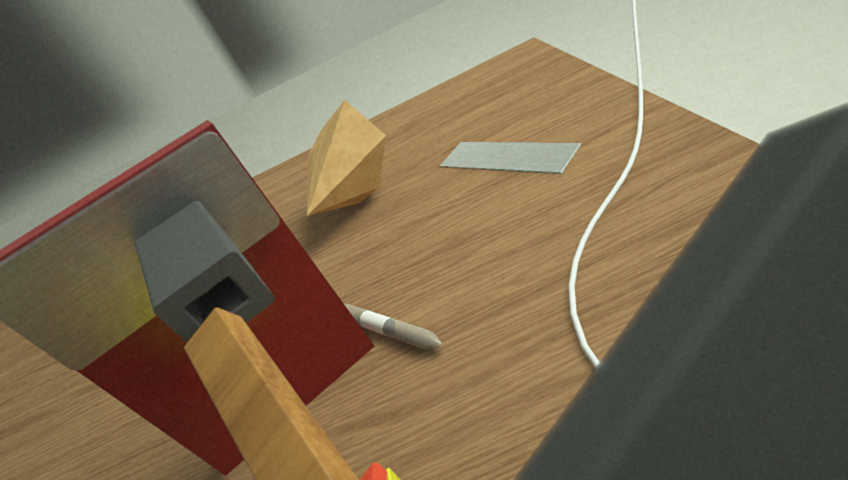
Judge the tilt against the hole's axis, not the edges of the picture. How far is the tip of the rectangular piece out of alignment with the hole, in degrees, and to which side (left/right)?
4 degrees, left
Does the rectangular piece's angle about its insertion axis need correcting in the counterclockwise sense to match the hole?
No.
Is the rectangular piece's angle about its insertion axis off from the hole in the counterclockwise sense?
Yes.
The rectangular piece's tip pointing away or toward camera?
toward
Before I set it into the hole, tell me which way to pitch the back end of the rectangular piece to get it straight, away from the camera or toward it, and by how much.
Toward the camera by 10°
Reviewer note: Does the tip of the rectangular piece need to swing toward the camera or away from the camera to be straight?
The tip needs to swing 10° away from the camera.
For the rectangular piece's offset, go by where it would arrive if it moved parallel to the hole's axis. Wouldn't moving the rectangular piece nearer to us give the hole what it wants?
Yes
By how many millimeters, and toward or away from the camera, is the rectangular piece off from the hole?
5.2 mm away from the camera.
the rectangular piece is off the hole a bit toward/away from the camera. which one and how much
away, 5.2 mm
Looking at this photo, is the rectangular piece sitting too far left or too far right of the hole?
It's sitting too far left.
